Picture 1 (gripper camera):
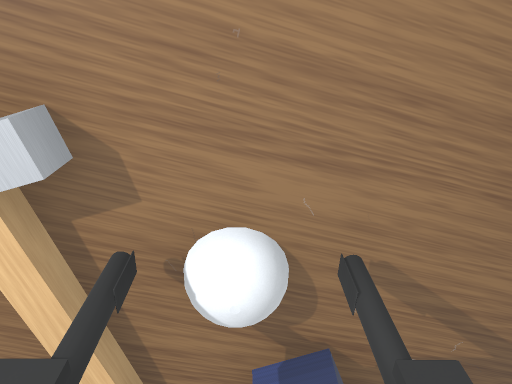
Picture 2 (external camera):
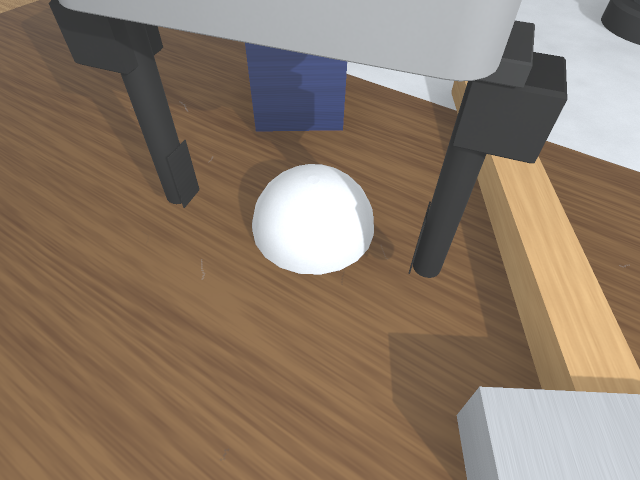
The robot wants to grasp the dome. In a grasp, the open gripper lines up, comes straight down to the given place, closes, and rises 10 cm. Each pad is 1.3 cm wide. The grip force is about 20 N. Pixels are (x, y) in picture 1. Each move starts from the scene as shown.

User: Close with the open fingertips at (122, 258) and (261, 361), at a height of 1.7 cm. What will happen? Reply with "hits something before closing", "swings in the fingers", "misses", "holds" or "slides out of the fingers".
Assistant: slides out of the fingers

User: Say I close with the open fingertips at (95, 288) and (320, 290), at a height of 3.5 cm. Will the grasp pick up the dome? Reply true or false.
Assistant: false
